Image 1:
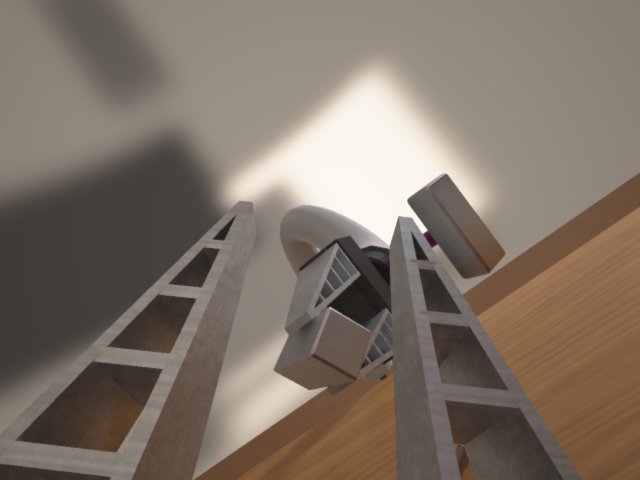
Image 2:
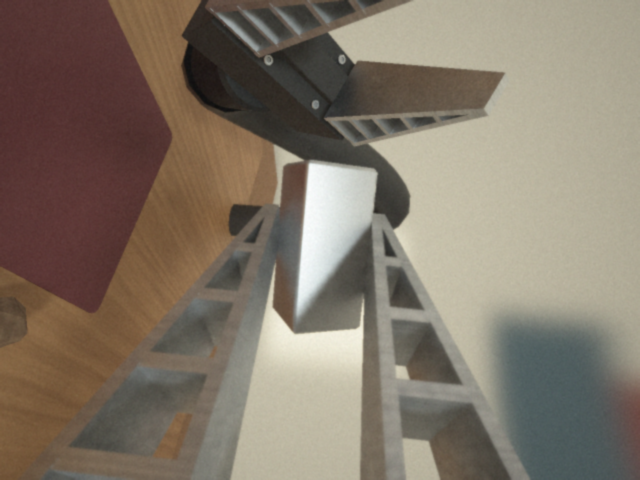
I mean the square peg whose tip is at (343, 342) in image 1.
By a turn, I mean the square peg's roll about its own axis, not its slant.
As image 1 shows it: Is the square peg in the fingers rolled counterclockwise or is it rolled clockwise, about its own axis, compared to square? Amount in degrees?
Counterclockwise, 25.9 deg
